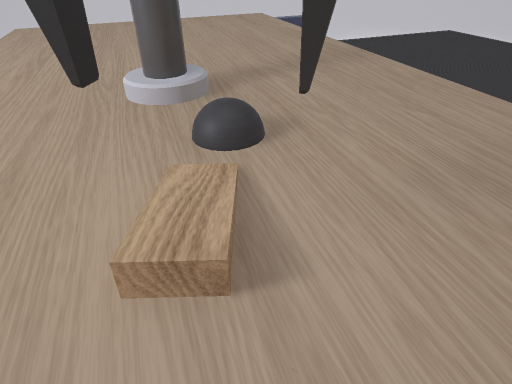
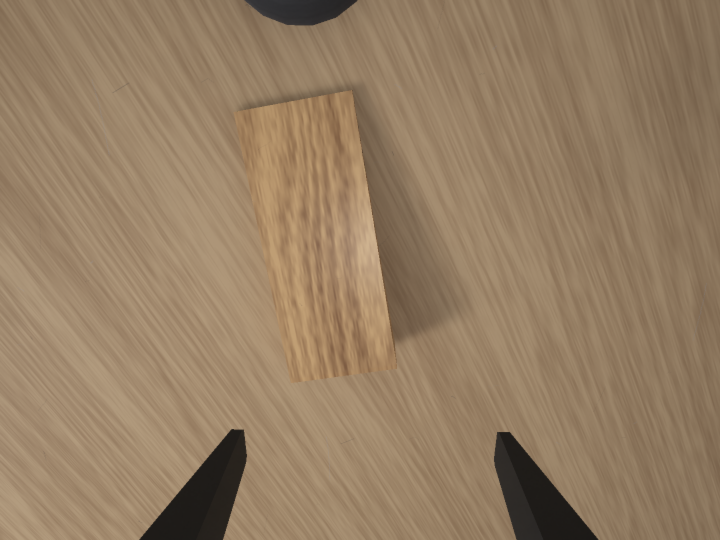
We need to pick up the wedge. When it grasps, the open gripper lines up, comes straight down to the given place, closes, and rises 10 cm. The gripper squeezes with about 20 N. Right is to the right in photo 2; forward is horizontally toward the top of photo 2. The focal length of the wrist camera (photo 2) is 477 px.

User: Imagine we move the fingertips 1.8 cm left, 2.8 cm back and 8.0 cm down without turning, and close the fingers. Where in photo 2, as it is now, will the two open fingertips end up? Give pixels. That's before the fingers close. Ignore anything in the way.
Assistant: (253, 372) and (409, 373)

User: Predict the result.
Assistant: It slips out as the fingers close.
